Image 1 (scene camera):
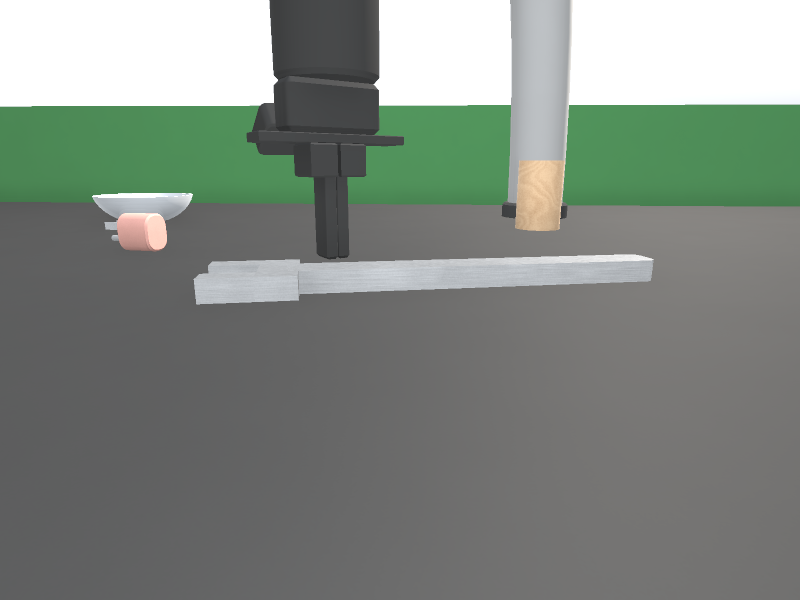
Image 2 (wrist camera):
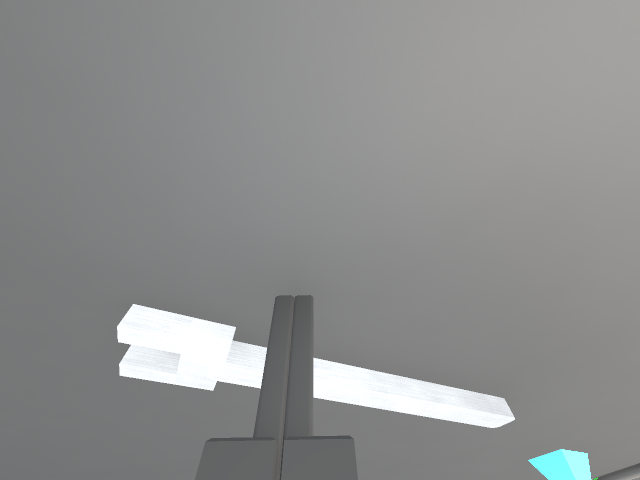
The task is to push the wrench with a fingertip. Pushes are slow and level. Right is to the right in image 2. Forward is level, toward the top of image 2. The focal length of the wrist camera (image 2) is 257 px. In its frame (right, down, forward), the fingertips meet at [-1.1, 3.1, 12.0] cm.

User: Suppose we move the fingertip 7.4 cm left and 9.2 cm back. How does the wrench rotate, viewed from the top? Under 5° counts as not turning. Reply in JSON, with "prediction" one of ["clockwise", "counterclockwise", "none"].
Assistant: {"prediction": "counterclockwise"}

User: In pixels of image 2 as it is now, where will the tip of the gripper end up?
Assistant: [193, 396]
